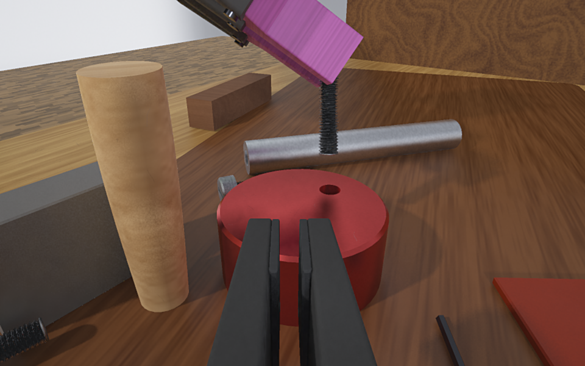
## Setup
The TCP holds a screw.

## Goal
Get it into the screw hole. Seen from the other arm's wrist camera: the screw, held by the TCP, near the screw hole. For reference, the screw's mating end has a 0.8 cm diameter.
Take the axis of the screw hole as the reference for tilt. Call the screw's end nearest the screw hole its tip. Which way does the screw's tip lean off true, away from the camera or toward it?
Toward
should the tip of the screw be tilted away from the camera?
yes
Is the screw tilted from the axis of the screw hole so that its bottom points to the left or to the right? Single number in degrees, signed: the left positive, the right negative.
-2.6
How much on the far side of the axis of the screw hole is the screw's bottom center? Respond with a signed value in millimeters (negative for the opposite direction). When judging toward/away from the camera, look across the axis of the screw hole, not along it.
8.3
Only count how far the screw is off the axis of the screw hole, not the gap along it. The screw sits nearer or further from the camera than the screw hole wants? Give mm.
Further, 8.3 mm.
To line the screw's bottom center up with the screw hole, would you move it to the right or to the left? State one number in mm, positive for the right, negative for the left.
1.3
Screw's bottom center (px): (328, 154)
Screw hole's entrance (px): (329, 189)
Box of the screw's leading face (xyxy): [318, 152, 338, 155]
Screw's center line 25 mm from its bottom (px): (328, 89)
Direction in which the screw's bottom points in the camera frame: [0.02, 0.98, 0.19]
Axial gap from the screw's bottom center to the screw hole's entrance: 11.4 mm
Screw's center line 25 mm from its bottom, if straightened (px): (331, 91)
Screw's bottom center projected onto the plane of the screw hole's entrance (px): (327, 179)
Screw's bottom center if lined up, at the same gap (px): (331, 163)
